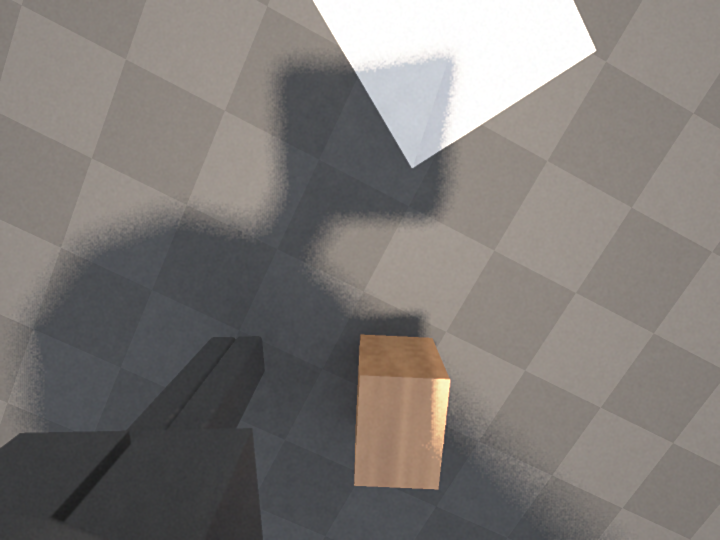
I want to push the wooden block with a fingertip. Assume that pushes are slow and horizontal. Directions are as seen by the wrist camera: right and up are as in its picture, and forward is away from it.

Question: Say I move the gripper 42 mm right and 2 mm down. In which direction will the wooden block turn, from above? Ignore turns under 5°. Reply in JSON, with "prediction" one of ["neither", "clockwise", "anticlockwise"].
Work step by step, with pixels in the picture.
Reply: The push goes from (239, 353) to (386, 358).
In the picture, it goes mostly right.
The center of mass is at (396, 405). Projected to the push's height, it's at (395, 397).
The push's line passes above the center of mass.
Pushing right, above the center of mass, turns it clockwise.
Answer: {"prediction": "clockwise"}

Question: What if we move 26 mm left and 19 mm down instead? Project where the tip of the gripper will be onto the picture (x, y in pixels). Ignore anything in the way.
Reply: (149, 420)
